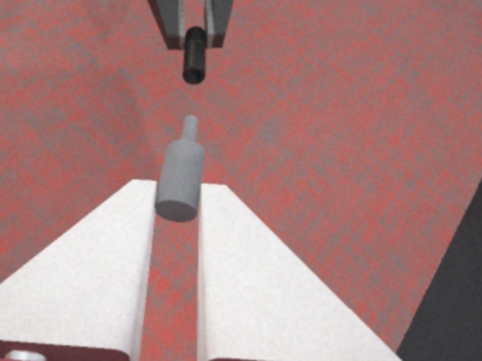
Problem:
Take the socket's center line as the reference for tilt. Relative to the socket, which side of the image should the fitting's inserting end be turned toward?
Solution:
Left

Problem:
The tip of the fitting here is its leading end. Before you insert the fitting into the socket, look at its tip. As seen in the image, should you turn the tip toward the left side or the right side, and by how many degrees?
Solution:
The left side, 6 degrees
